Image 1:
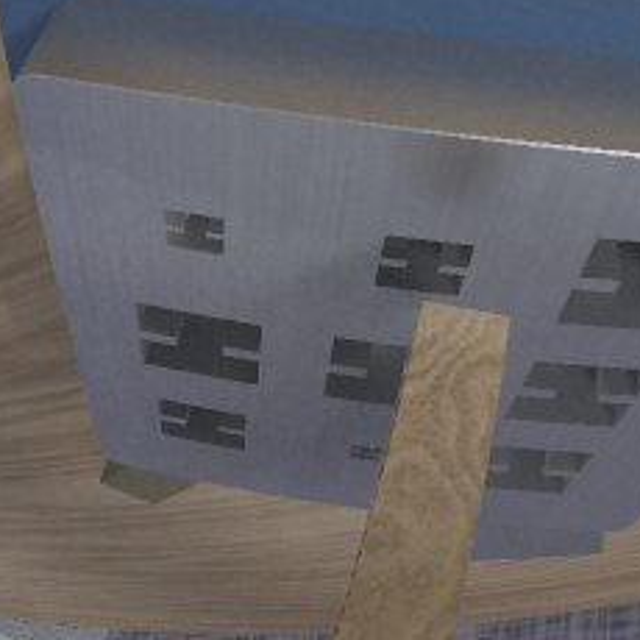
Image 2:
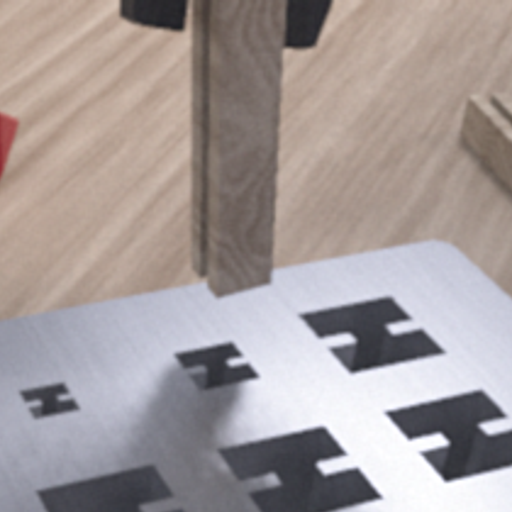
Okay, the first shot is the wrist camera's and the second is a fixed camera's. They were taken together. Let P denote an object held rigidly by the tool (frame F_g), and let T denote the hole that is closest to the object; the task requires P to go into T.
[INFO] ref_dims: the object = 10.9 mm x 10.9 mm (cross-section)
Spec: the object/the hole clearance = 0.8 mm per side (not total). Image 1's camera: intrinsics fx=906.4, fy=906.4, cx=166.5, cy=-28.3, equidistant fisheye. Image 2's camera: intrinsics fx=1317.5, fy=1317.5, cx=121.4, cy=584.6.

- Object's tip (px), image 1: (457, 332)
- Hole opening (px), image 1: (423, 266)
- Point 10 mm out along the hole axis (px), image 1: (417, 326)
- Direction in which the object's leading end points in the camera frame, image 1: [0.34, -0.57, 0.75]
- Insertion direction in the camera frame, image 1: [0.26, -0.58, 0.77]
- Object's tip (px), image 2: (231, 275)
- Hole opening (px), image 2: (216, 365)
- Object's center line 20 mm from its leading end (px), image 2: (233, 175)
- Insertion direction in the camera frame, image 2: [-0.04, 0.71, 0.70]
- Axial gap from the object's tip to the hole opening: 14 mm
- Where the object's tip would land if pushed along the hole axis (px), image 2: (223, 342)
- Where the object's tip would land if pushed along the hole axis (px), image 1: (463, 242)
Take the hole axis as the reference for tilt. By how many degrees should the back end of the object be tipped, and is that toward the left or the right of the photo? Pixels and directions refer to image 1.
5°, toward the right.
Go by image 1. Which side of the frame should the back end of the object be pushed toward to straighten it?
Right
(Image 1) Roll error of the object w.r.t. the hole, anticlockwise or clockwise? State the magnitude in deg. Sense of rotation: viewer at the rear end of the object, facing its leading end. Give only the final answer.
0°
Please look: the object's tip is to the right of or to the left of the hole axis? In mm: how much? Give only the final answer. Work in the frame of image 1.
5 mm right
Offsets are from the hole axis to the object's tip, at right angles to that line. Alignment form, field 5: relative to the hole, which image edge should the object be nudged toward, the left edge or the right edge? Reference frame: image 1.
Left edge
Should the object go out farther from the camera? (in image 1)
Yes
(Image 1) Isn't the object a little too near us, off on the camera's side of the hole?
Yes
